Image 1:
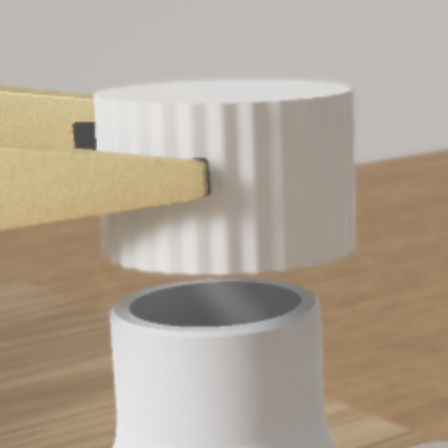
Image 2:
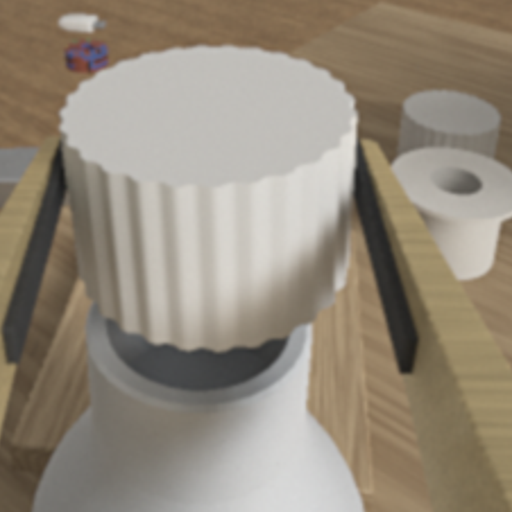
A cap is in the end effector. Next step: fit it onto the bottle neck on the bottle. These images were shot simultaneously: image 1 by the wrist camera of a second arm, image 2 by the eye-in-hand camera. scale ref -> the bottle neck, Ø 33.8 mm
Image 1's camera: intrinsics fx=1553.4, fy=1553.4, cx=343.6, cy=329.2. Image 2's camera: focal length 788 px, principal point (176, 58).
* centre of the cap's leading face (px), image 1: (230, 248)
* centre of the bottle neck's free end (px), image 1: (215, 303)
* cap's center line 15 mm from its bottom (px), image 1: (226, 153)
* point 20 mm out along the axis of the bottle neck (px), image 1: (208, 180)
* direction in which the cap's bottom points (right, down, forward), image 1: [0.02, 0.97, 0.24]
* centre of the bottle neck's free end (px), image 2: (198, 317)
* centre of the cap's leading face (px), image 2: (212, 250)
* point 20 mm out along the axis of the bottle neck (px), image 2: (198, 207)
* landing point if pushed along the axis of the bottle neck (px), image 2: (211, 300)
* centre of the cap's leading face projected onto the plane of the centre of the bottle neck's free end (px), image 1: (233, 307)
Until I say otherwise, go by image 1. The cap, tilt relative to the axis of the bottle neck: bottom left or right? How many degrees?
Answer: left, 1 degree
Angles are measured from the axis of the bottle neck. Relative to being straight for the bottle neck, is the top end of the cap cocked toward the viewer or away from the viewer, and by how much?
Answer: Away from the viewer, 2°
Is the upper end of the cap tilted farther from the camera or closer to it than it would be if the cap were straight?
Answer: farther
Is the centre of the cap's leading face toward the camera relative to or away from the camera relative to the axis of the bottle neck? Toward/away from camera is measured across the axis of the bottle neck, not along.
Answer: toward
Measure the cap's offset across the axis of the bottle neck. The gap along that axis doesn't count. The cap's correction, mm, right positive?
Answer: -2.8 mm
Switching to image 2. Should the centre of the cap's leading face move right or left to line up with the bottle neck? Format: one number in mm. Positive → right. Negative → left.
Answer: -2.0
